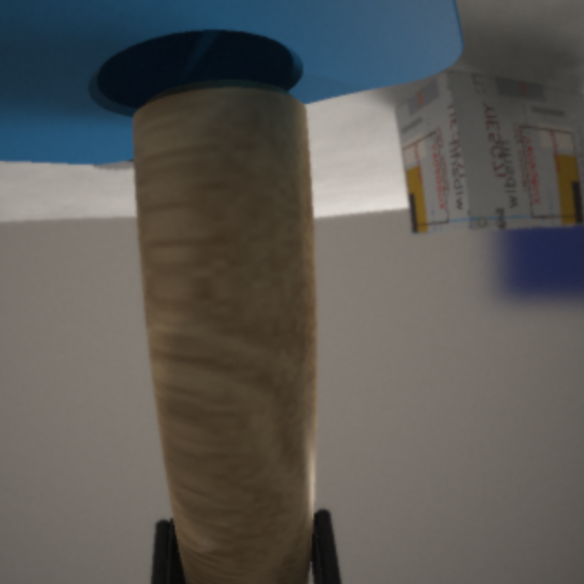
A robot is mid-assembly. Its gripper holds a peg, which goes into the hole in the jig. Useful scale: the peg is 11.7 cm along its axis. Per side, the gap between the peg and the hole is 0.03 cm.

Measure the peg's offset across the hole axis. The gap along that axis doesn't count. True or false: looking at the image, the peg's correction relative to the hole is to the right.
False

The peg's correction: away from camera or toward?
Toward the camera.

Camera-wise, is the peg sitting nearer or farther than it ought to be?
farther

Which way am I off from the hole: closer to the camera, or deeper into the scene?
Deeper into the scene.

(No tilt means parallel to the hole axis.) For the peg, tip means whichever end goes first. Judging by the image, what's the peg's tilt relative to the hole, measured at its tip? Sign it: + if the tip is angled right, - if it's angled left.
3°

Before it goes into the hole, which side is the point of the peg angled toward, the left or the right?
It's angled toward the right.

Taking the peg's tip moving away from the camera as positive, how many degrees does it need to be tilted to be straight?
3°

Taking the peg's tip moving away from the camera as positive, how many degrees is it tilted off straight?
-3°
